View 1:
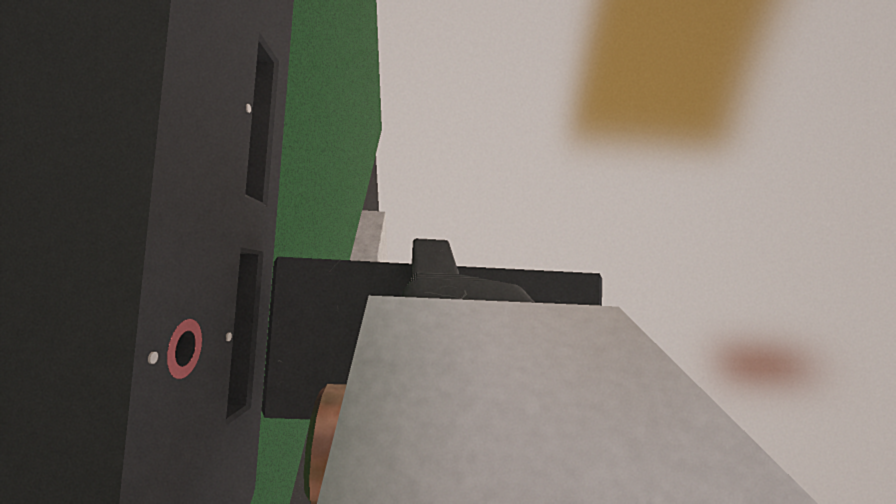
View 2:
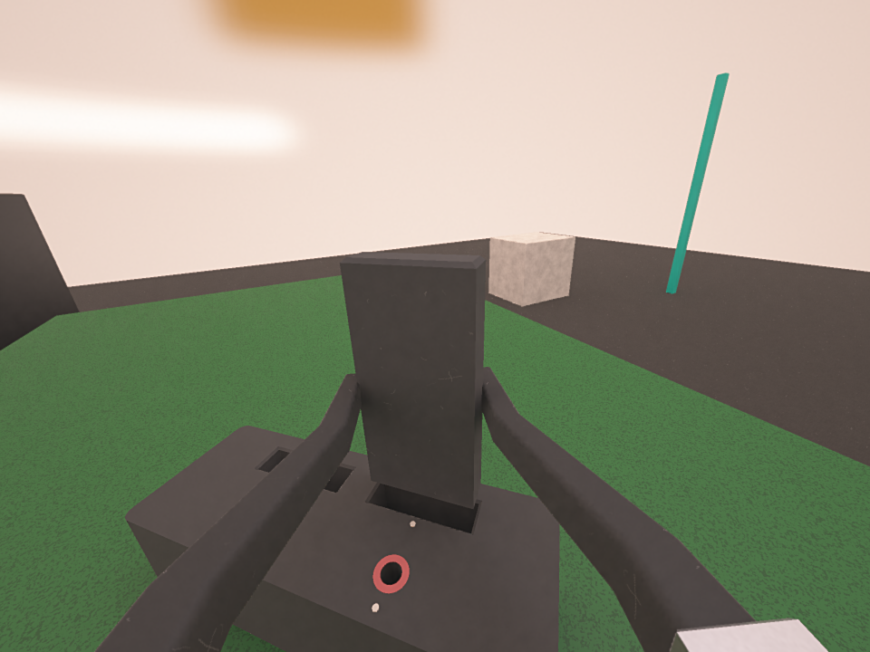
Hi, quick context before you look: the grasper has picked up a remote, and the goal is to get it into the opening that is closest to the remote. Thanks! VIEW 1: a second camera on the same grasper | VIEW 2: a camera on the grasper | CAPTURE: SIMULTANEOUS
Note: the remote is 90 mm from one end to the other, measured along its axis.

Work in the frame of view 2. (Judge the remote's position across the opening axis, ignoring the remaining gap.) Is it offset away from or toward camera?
Away
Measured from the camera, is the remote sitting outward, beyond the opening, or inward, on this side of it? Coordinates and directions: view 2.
Outward
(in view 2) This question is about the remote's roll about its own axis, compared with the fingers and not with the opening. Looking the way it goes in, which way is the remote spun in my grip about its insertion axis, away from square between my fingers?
Clockwise
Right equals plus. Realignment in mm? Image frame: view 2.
-1.4 mm
